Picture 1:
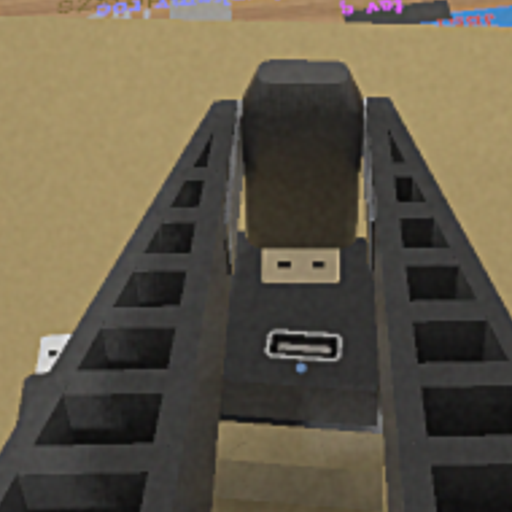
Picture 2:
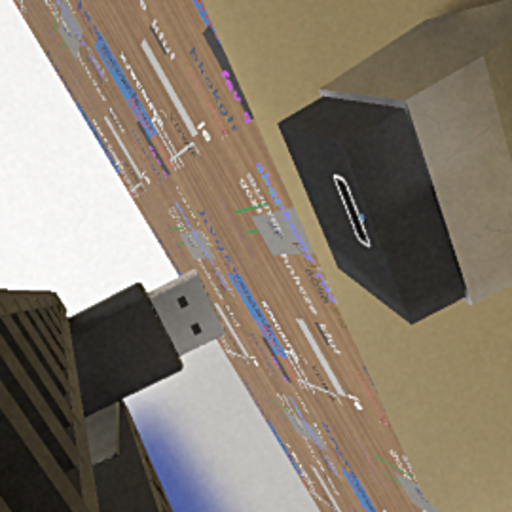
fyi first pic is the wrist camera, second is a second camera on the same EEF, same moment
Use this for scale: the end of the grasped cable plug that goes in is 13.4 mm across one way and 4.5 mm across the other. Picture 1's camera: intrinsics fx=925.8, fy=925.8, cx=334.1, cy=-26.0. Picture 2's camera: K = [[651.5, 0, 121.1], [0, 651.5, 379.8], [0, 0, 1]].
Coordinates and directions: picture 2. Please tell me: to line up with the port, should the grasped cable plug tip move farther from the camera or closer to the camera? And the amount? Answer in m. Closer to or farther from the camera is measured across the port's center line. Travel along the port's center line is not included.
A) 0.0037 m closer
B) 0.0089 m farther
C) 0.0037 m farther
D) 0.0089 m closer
B
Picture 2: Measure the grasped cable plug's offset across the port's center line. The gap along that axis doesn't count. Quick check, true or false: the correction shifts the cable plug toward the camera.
False
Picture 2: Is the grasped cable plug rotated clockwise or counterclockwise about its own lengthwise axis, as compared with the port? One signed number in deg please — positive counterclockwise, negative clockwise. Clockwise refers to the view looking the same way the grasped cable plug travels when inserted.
6
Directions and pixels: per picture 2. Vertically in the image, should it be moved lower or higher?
Higher
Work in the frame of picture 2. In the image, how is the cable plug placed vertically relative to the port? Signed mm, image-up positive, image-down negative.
-2.0 mm
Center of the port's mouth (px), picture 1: (304, 345)
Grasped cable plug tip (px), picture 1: (301, 274)
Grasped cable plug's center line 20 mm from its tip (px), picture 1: (301, 190)
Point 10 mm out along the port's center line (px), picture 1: (302, 313)
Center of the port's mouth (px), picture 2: (352, 211)
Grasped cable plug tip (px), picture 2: (211, 300)
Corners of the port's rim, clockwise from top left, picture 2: (334, 176), (344, 181), (369, 245), (359, 238)
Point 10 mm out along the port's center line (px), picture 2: (305, 237)
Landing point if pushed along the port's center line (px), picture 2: (368, 214)
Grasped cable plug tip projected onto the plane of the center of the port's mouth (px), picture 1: (306, 385)
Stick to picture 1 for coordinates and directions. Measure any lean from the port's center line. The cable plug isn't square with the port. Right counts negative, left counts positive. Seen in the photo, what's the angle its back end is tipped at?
-2°
